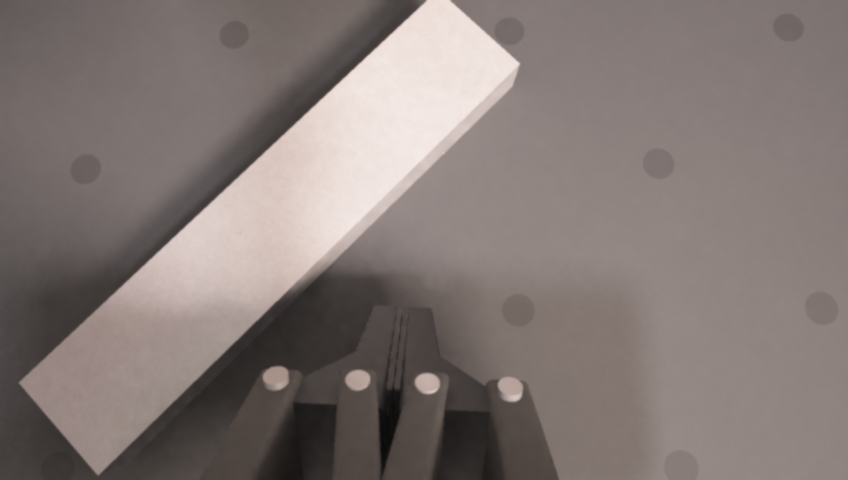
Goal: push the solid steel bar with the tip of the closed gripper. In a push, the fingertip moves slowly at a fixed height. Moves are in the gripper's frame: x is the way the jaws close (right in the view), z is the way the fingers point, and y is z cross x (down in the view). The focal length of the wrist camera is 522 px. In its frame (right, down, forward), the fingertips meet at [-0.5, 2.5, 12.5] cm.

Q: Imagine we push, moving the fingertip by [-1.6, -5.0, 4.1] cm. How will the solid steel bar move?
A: It slides, and turns counterclockwise by about 20° (seen from above).
